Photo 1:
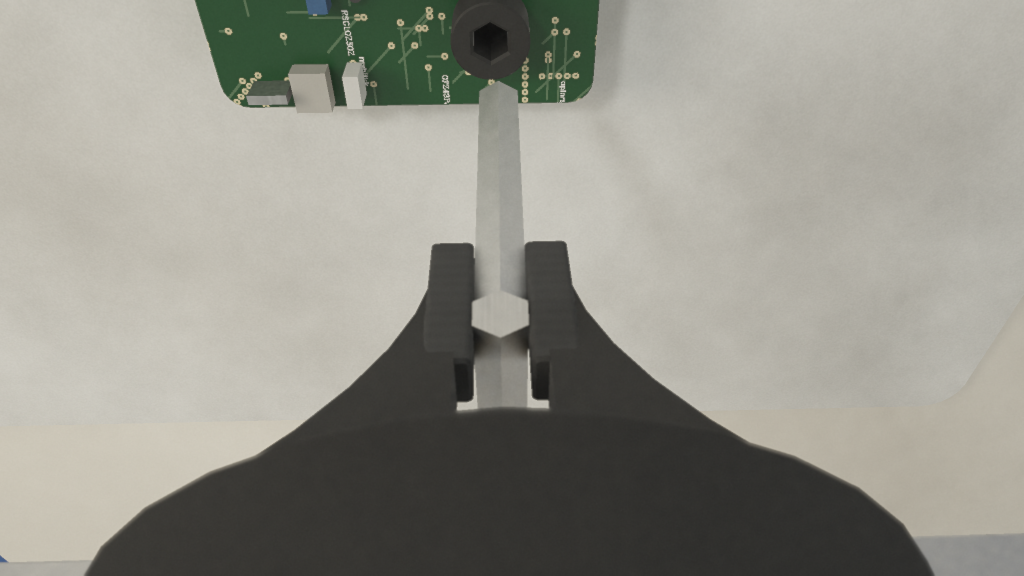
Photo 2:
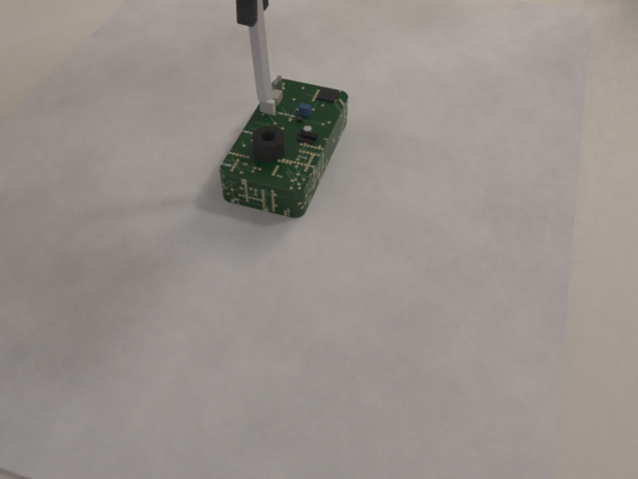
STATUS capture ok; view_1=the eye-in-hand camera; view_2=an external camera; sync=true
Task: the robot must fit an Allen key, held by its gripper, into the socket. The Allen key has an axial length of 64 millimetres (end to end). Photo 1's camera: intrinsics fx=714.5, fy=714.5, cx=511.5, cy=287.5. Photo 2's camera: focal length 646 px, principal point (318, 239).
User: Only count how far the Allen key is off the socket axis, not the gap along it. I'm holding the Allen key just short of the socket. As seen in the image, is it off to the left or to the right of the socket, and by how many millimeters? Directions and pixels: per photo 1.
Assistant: To the right, 1.5 mm

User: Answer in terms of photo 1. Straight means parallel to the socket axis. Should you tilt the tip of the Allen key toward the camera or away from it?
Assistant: away

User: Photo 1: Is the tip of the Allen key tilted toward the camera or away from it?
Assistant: toward

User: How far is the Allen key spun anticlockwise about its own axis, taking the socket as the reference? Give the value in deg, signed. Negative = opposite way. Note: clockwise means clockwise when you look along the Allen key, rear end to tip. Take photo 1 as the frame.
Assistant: 0
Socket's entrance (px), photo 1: (490, 43)
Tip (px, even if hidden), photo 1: (498, 99)
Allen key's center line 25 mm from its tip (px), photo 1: (499, 177)
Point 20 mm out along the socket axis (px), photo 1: (490, 85)
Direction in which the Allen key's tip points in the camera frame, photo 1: [-0.02, -0.71, 0.70]
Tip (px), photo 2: (264, 97)
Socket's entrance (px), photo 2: (268, 135)
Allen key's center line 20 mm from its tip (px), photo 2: (260, 62)
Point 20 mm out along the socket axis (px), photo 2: (266, 104)
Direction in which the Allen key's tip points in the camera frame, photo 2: [0.03, 0.67, 0.74]
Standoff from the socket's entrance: 25.5 mm
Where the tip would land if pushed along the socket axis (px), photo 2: (267, 137)
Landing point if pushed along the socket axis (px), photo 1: (497, 42)

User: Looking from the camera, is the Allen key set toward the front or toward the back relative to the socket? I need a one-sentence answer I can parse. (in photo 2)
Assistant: It is set toward the front.

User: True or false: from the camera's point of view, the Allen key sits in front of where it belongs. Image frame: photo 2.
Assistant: True
